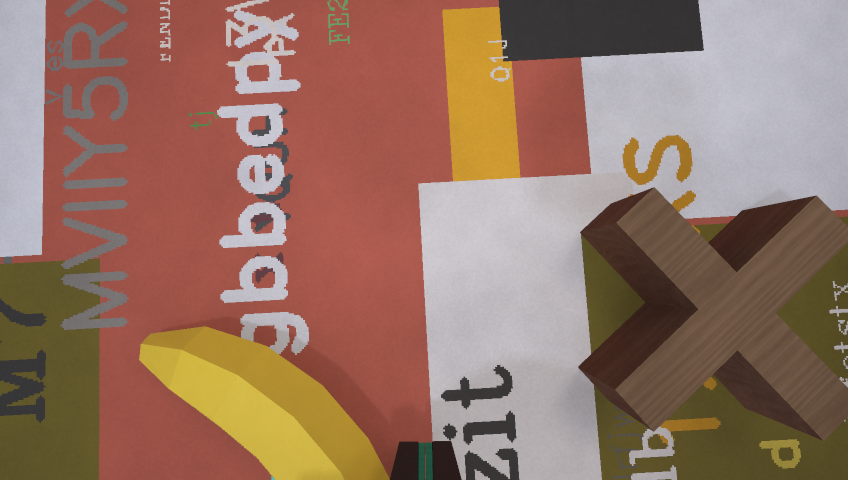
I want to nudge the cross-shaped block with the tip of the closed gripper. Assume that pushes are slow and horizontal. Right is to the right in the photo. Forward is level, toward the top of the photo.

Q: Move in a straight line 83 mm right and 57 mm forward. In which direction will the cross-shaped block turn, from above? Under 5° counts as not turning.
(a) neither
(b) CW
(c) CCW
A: b
